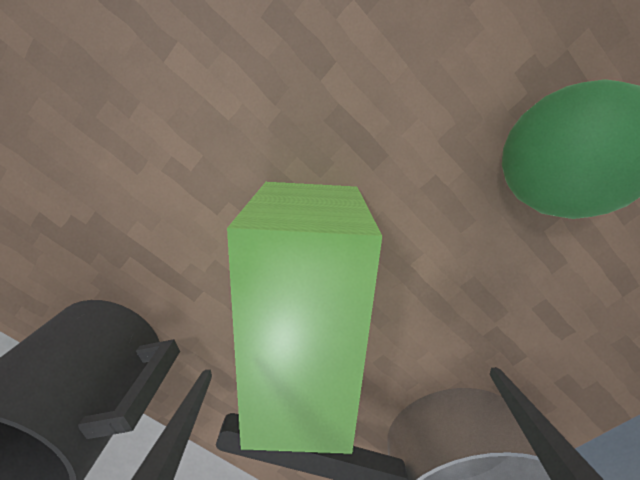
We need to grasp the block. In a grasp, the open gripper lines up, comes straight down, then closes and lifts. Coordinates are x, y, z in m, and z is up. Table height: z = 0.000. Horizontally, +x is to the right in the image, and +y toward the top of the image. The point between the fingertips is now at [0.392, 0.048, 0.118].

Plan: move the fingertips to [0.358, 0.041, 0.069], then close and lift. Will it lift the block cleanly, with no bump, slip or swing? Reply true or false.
true

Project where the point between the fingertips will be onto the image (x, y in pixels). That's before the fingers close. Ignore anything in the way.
[276, 310]

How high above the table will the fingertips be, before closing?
0.069 m

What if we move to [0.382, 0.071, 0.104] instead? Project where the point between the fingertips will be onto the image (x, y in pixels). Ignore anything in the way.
[323, 298]

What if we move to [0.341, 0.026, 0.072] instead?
[246, 337]
